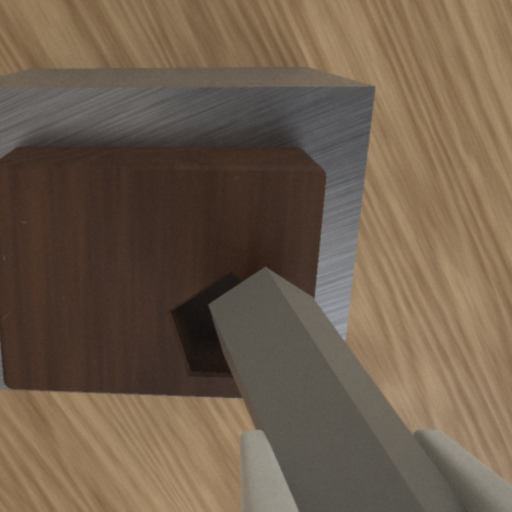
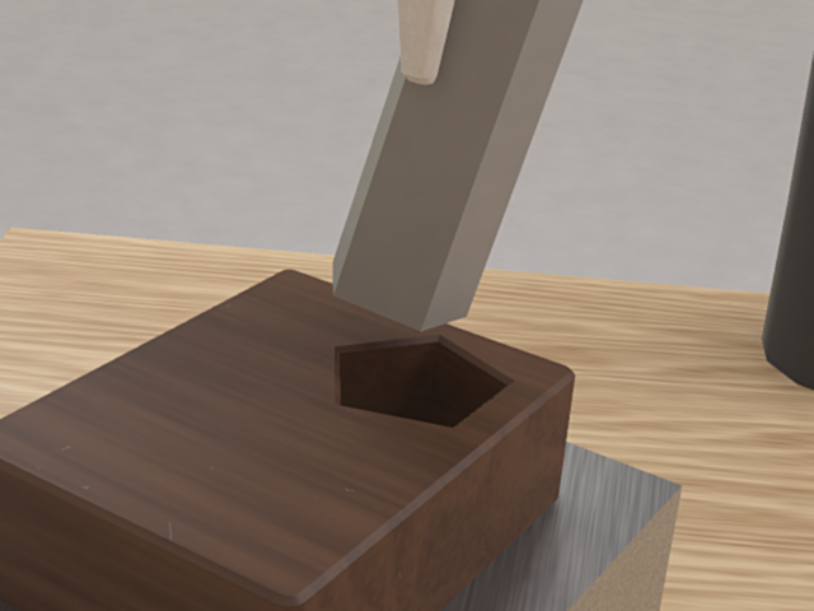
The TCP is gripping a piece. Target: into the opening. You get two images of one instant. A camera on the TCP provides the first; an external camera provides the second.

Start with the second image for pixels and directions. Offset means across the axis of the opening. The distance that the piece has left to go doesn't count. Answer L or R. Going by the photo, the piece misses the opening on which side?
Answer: L
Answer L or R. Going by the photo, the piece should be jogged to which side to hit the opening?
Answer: R
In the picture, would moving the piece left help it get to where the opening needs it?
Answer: No
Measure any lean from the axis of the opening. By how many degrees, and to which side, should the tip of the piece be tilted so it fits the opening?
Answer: 14.1° to the right
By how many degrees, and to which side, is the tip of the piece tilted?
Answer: 14.1° to the left
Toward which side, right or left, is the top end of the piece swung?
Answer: right
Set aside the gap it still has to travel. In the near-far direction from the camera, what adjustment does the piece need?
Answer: Move it nearer the camera.
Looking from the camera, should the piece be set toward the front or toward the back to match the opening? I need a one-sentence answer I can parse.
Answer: It should be set toward the front.
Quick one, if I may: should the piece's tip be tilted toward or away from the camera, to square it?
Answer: Away
